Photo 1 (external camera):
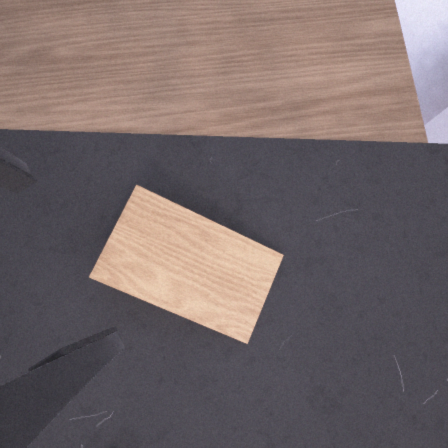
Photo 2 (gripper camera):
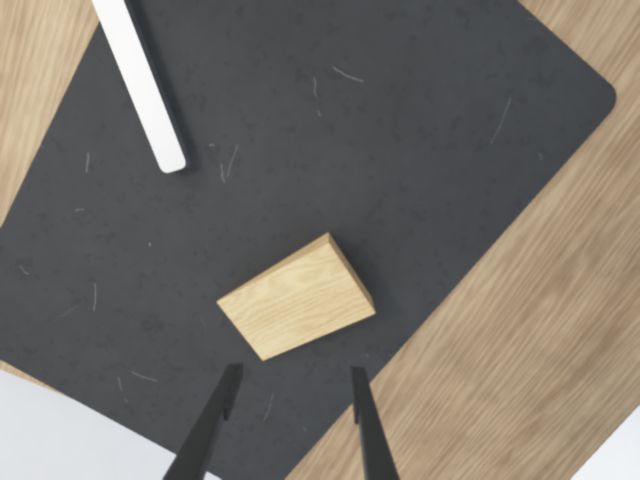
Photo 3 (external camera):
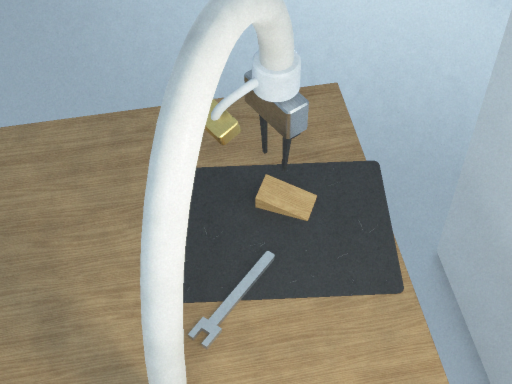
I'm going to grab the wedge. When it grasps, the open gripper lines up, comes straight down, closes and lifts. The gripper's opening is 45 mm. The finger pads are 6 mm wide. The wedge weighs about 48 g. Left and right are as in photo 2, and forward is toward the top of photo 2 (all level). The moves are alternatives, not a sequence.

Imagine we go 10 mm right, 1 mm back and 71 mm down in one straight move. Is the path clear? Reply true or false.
true

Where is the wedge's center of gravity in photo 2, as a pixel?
(308, 295)

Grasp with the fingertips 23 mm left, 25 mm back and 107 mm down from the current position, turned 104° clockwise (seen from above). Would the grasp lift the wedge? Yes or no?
No
